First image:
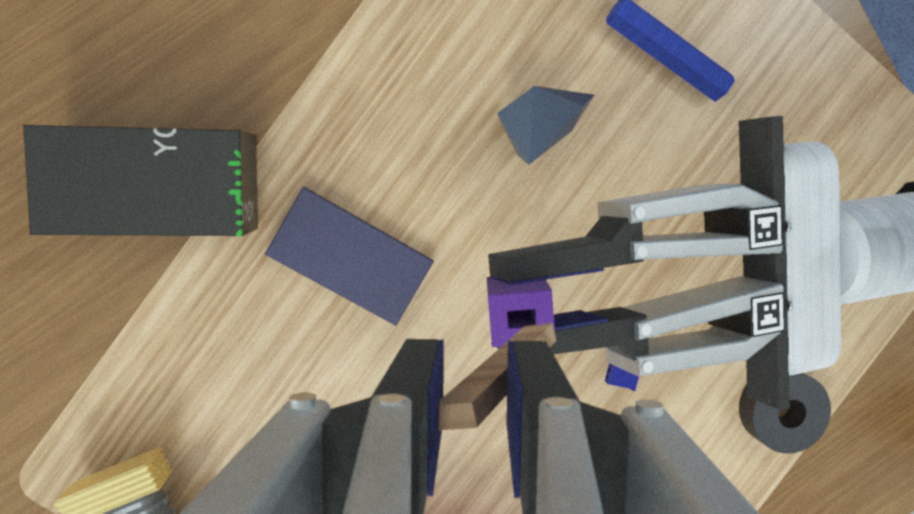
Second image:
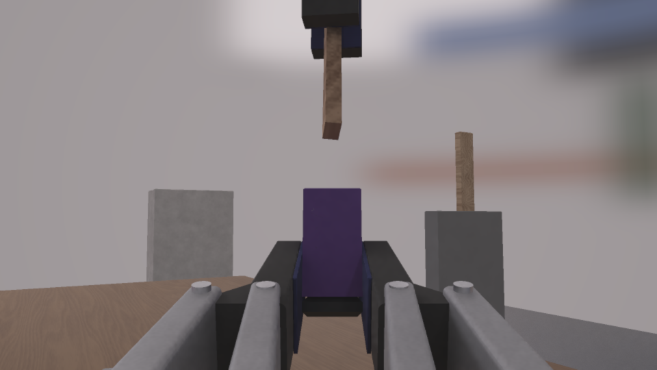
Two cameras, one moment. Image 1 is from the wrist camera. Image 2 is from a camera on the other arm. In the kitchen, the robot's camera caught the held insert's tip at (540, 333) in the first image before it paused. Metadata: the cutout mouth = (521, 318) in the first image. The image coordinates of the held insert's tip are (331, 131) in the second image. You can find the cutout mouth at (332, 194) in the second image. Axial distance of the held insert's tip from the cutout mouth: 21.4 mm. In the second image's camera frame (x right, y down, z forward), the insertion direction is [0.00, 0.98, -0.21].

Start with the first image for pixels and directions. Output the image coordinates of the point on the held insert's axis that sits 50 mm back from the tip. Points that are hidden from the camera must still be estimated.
(488, 384)
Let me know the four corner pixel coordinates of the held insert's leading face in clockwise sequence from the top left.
(524, 326), (552, 322), (556, 340), (527, 343)
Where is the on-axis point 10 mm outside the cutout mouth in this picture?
(523, 325)
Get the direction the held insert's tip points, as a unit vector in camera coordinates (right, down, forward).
[0.36, -0.15, 0.92]
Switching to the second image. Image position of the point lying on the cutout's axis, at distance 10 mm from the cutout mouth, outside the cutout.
(332, 166)
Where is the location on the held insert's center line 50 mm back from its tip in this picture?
(332, 32)
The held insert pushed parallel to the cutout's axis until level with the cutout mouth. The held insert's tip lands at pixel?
(331, 192)
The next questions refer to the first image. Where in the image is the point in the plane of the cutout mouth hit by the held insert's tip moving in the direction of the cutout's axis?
(534, 318)
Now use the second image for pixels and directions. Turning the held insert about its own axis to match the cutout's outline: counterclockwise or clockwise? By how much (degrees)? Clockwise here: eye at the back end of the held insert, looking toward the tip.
Clockwise, 7.2 deg
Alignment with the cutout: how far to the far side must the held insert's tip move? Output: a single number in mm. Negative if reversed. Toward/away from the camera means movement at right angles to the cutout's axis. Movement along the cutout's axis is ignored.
4.4
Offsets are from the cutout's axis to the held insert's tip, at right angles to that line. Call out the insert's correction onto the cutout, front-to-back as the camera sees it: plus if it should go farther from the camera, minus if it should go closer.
+4.4 mm
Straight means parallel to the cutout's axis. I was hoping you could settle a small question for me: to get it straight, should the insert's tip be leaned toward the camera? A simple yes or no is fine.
No
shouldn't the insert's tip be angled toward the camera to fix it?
no
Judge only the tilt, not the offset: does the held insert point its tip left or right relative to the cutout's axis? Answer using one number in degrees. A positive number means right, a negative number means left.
-0.3
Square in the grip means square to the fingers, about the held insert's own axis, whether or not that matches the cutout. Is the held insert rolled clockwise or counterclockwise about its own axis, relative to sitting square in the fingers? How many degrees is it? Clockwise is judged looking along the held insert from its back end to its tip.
Counterclockwise, 13.2 deg
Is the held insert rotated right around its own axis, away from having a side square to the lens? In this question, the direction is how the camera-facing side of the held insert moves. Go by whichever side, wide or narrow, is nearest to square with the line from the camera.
Yes
